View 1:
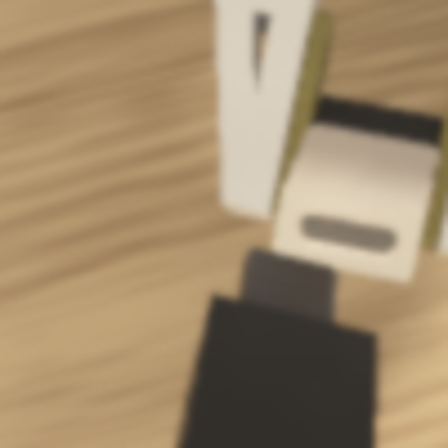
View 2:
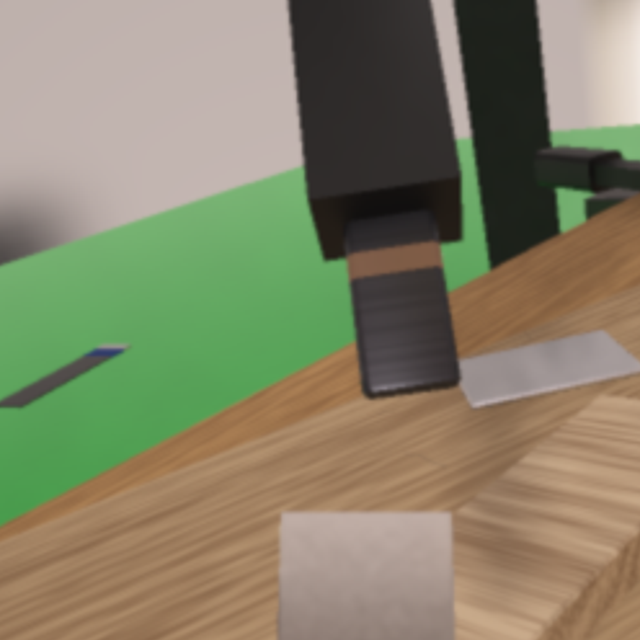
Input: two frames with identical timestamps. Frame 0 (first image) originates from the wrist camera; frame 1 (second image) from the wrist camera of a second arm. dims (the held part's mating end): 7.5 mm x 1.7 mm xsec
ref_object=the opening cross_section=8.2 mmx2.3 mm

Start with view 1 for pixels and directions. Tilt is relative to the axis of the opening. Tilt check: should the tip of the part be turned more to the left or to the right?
right

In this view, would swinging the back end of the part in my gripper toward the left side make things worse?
No

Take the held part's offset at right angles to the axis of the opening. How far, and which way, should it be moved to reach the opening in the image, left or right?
3.5 mm right

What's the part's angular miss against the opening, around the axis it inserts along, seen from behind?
6 degrees clockwise

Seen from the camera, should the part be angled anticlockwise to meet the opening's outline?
Yes

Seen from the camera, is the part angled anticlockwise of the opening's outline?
No

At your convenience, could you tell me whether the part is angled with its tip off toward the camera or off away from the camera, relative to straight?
Toward
